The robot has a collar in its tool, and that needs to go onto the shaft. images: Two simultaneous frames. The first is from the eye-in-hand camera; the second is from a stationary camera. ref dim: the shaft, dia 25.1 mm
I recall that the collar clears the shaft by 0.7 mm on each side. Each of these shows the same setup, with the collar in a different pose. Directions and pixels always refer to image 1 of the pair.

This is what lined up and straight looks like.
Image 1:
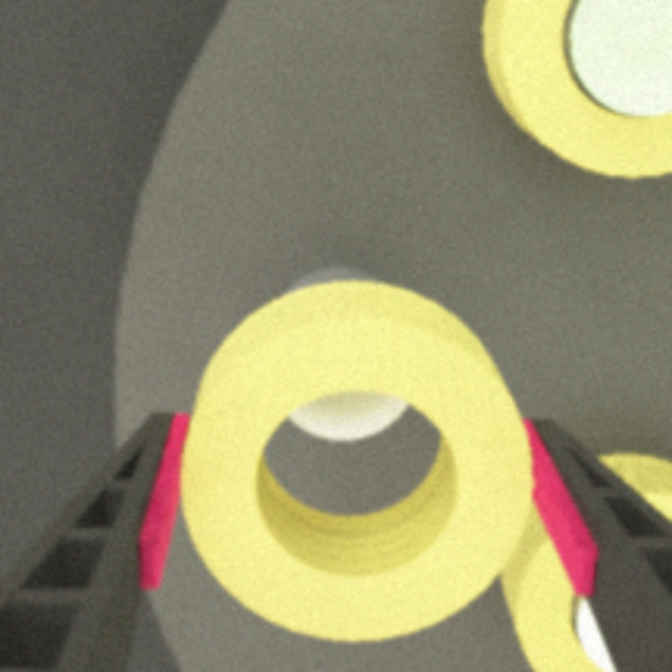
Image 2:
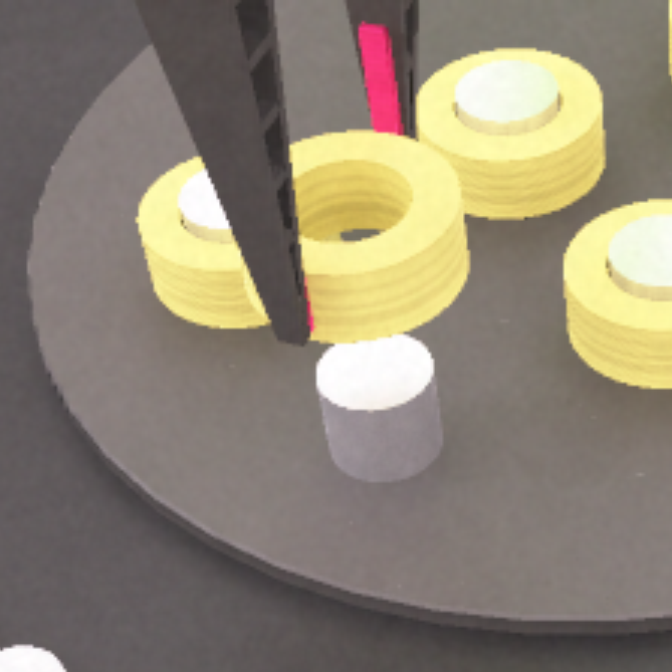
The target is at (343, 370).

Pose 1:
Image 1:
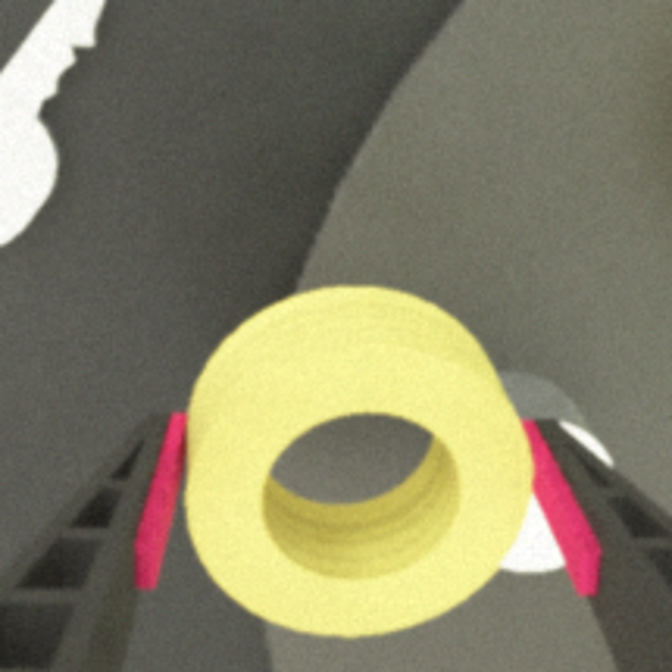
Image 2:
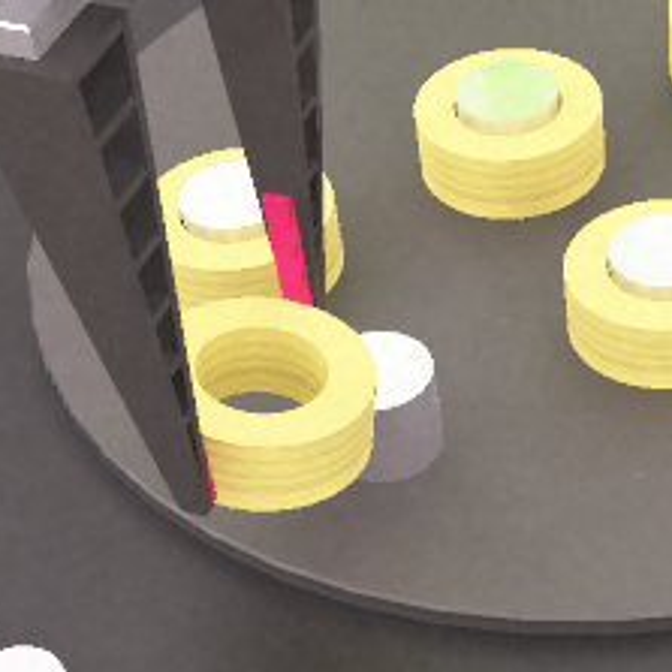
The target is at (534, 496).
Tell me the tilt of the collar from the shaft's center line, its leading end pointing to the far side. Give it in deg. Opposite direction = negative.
-10.2
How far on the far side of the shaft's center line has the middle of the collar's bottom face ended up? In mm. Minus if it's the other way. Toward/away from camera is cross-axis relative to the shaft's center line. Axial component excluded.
-20.7

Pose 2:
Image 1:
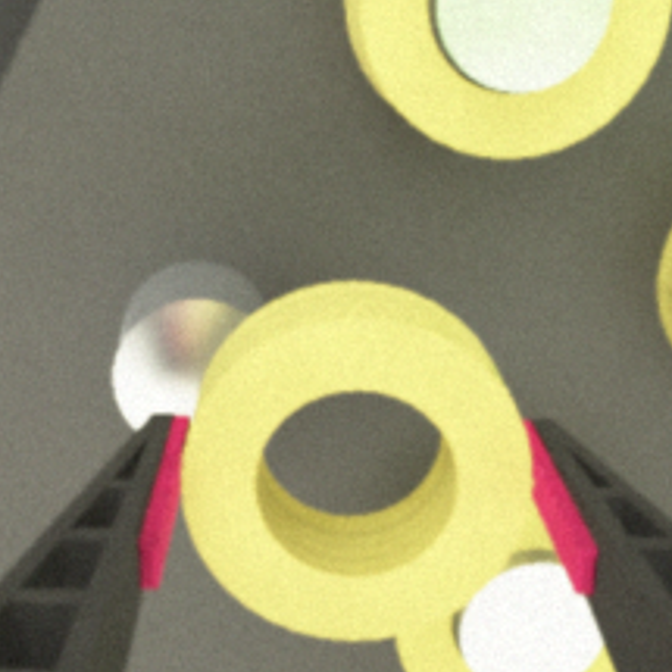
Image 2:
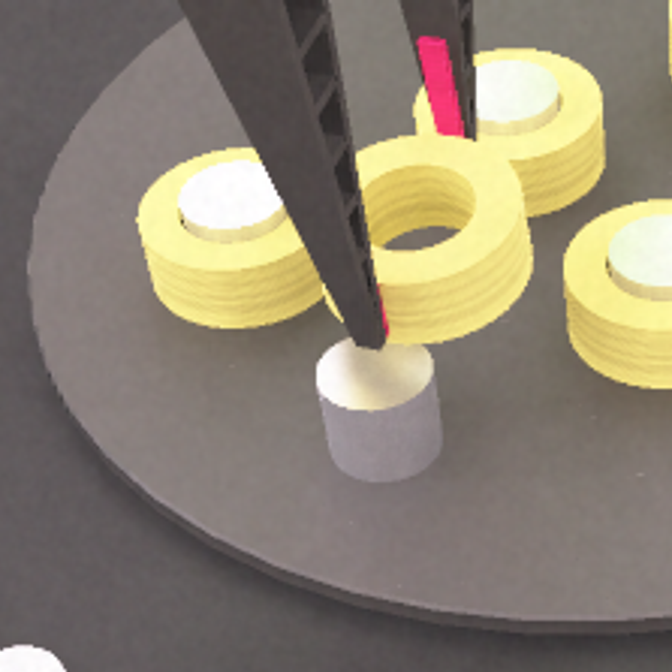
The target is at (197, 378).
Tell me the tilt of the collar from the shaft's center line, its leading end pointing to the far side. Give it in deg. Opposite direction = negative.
2.6
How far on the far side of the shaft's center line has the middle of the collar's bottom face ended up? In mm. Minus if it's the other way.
7.9
